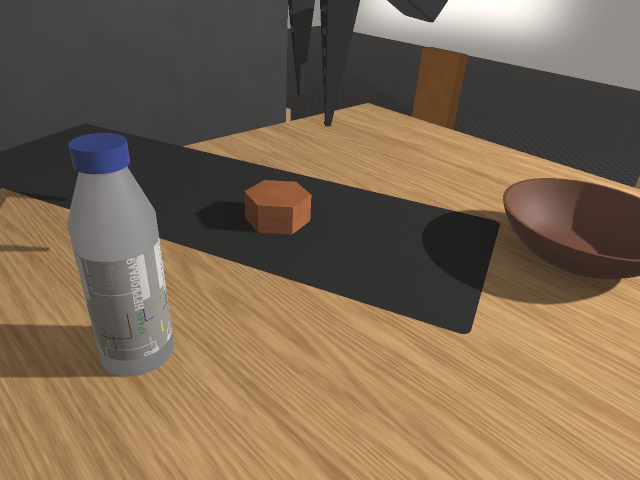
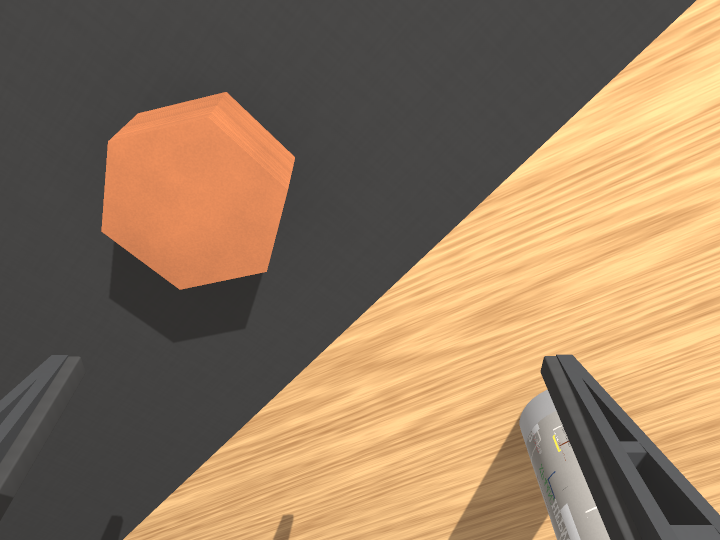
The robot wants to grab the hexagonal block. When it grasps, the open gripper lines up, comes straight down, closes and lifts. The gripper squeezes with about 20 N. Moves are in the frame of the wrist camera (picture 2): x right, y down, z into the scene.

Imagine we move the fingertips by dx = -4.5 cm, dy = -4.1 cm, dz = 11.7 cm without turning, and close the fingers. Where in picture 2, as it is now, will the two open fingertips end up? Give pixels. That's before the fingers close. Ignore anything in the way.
[113, 208] and [331, 209]

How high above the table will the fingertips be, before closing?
1.4 cm

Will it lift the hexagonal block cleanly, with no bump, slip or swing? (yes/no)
yes
